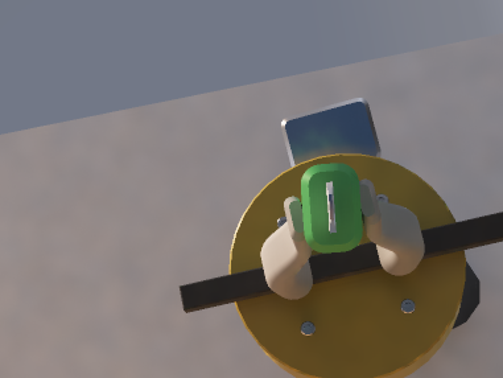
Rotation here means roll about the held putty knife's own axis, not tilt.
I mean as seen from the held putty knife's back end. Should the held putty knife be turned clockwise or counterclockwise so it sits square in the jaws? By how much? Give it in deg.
9 deg clockwise
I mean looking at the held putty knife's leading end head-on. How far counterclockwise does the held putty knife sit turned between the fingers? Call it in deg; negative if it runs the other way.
-9
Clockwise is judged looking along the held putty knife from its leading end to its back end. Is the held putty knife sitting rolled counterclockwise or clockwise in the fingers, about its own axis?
clockwise
